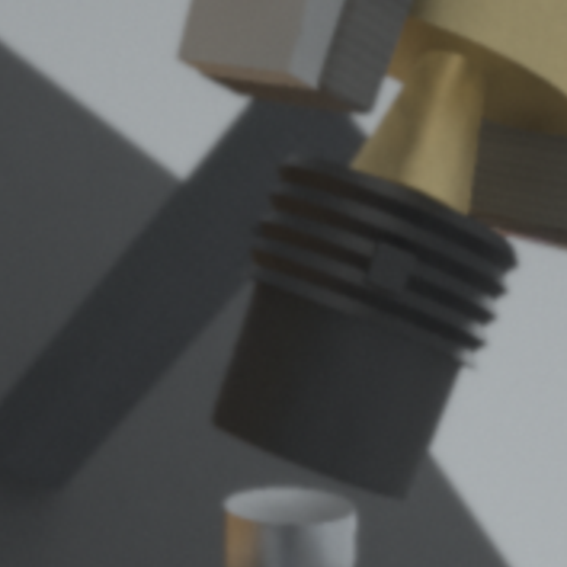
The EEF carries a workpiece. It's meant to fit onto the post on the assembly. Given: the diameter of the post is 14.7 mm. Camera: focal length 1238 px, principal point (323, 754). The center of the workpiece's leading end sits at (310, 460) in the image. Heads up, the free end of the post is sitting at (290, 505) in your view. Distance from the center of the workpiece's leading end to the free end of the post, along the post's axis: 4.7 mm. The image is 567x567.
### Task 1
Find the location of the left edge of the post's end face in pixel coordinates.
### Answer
(225, 503)

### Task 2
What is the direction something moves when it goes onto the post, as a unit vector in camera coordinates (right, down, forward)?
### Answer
[-0.04, 0.89, 0.45]

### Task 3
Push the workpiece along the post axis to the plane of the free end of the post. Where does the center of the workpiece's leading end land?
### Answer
(308, 501)

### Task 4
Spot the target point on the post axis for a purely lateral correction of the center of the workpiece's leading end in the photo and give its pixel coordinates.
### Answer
(291, 464)

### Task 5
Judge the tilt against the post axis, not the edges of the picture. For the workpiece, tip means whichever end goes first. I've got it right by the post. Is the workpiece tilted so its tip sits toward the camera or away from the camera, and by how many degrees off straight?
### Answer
Tip toward the camera, 8°

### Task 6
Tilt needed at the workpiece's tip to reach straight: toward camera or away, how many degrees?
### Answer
Away, 8°

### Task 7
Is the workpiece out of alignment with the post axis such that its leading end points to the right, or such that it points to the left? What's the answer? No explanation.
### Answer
Left

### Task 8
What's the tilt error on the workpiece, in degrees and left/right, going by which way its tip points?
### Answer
19° left
